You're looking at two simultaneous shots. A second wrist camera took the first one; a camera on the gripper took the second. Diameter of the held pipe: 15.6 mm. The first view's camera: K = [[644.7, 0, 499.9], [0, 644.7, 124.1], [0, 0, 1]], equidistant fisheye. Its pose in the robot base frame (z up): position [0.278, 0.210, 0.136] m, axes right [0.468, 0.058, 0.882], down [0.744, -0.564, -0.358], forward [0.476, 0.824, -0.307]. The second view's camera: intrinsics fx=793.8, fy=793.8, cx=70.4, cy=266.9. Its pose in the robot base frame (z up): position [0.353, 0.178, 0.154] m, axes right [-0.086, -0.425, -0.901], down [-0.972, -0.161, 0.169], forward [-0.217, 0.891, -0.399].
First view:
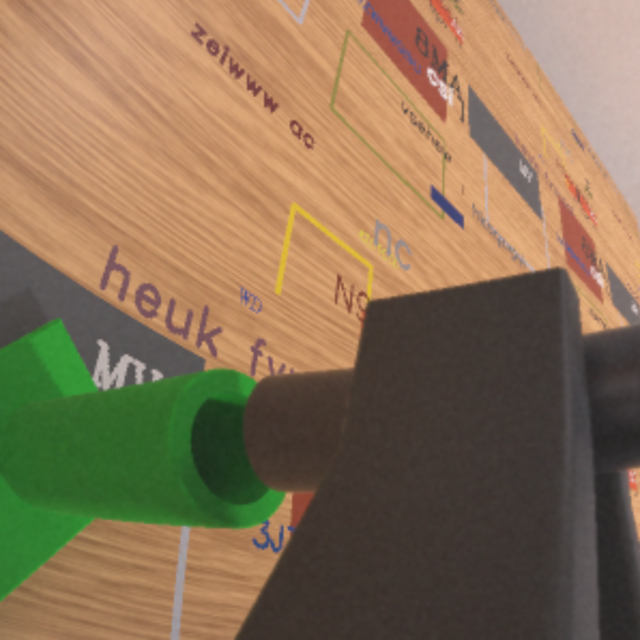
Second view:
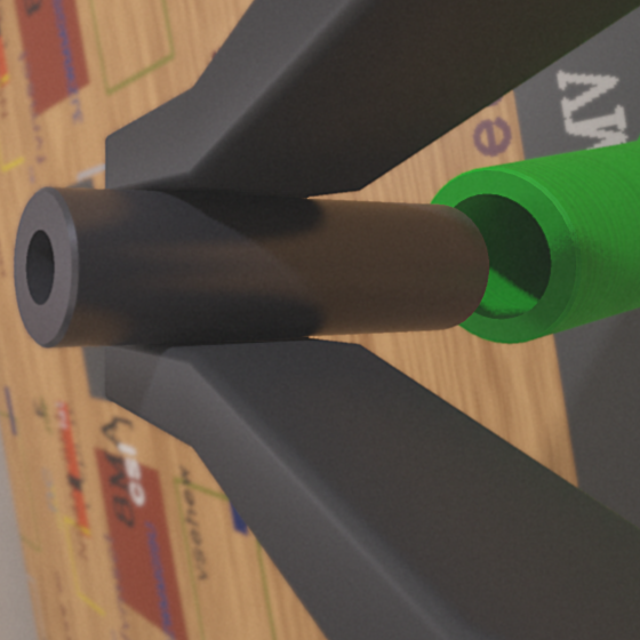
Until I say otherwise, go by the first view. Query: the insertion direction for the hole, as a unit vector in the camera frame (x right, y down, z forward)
[-0.88, 0.36, 0.31]
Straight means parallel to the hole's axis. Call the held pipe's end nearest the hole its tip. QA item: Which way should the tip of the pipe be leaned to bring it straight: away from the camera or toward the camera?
The tip should be leaned 9° away from the camera.
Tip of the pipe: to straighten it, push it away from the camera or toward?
Away
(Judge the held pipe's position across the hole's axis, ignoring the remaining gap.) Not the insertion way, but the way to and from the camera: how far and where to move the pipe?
0.7 mm closer to the camera
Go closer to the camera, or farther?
Closer.
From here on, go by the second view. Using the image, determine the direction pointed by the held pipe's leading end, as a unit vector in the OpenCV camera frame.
[0.91, 0.00, 0.42]
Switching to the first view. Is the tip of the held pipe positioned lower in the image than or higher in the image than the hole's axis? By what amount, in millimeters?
1.3 mm higher
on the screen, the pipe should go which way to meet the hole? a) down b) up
a
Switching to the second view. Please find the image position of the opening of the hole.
(490, 256)
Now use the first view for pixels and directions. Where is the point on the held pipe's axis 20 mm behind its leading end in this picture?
(422, 425)
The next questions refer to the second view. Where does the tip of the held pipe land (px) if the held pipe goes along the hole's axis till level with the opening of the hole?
(479, 256)
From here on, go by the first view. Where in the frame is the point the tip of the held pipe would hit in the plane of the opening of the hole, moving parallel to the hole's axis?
(239, 438)
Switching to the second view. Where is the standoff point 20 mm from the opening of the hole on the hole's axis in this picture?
(370, 285)
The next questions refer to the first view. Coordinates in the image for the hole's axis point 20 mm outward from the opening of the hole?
(349, 434)
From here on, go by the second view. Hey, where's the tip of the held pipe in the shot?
(432, 267)
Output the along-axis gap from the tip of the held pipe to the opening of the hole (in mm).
8.3
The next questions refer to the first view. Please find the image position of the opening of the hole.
(236, 448)
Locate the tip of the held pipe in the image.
(281, 433)
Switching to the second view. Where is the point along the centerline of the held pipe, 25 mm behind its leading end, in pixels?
(268, 267)
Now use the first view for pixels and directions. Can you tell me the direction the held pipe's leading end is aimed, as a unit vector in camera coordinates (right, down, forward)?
[-0.95, 0.24, 0.21]
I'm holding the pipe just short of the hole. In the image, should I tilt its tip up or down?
Down
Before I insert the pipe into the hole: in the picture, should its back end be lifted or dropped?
Lifted
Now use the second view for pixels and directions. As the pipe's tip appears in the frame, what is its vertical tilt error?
Tip tilted down
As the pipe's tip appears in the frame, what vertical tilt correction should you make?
Tip tilted up
